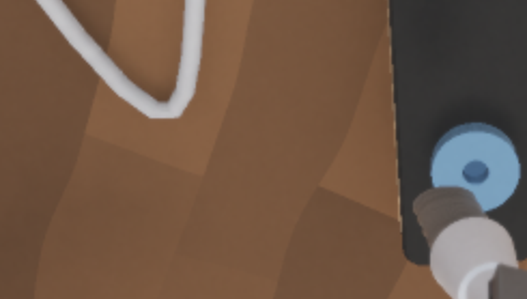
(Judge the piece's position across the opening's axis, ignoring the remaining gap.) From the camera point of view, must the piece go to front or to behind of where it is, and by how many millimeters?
To behind, 3 mm
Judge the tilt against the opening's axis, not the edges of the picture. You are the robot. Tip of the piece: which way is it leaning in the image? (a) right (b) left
b
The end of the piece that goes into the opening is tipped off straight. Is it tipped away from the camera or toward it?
away
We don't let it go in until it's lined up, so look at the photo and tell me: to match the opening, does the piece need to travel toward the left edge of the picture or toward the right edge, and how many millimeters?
Toward the right edge, 8 mm
